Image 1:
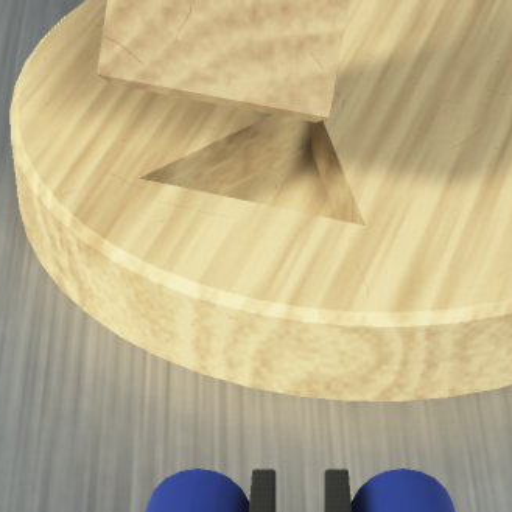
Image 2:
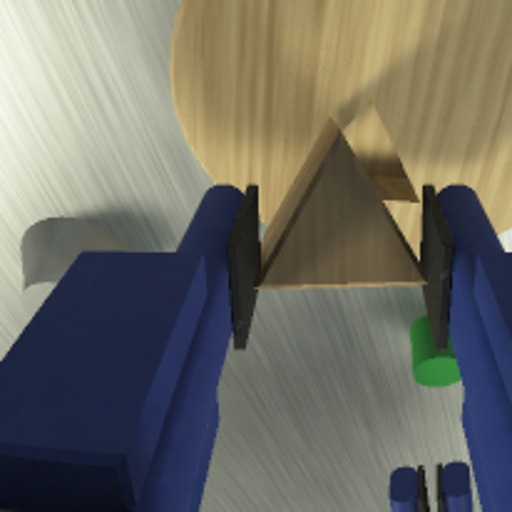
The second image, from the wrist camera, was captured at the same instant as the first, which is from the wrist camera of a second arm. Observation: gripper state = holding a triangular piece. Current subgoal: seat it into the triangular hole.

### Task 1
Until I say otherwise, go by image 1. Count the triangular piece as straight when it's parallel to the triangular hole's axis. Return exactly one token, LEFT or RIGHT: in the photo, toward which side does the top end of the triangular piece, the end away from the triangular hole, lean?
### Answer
RIGHT

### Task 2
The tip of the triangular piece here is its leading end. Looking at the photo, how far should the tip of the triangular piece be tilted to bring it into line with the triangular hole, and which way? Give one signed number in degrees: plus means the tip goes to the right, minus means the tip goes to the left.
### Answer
9°

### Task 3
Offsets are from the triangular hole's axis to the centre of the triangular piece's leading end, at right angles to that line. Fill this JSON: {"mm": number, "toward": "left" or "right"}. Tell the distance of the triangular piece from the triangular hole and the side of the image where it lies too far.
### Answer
{"mm": 8, "toward": "left"}

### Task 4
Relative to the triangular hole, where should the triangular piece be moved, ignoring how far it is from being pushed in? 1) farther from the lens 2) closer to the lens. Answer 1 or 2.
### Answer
2

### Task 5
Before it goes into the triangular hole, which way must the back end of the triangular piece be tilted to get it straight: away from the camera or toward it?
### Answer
The back end must be tilted 29° toward the camera.

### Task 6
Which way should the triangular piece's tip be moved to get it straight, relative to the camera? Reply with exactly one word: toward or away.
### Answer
away

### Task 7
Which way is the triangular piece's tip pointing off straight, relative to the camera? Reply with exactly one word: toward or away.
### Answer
toward
